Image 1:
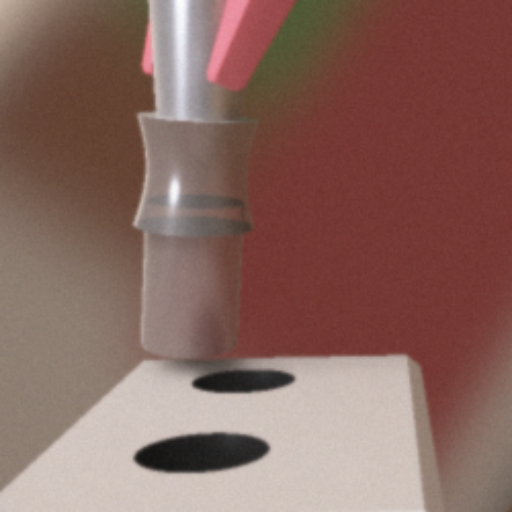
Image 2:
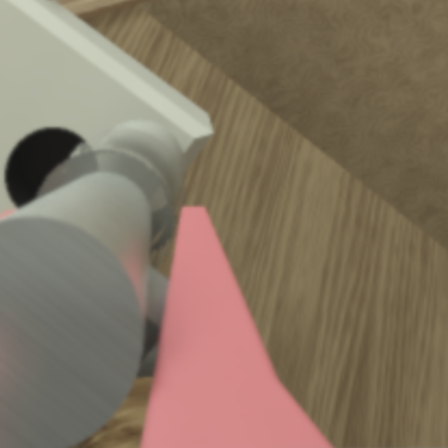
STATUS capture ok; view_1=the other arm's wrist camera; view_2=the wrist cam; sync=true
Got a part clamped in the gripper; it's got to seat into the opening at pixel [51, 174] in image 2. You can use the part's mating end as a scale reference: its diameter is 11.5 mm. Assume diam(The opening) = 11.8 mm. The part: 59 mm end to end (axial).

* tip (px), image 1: (189, 345)
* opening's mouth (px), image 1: (243, 380)
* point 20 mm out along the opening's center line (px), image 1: (241, 206)
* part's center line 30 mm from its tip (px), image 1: (199, 99)
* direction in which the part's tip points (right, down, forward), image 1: [-0.07, 0.99, 0.11]
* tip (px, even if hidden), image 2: (140, 165)
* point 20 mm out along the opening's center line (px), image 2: (32, 211)
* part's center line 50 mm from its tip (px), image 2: (55, 293)
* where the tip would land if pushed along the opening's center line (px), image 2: (140, 161)
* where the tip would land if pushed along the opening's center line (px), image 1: (189, 366)
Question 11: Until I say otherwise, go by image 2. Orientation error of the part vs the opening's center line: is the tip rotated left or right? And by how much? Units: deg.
right, 6.4°
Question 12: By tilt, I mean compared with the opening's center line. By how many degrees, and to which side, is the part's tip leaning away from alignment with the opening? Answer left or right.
6.4 degrees, right
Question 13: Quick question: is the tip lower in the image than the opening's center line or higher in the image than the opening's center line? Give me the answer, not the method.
higher
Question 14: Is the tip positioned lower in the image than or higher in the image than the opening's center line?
higher
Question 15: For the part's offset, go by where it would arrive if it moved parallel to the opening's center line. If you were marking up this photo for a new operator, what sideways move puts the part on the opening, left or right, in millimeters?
Left, 11.2 mm
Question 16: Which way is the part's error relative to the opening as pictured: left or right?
Right
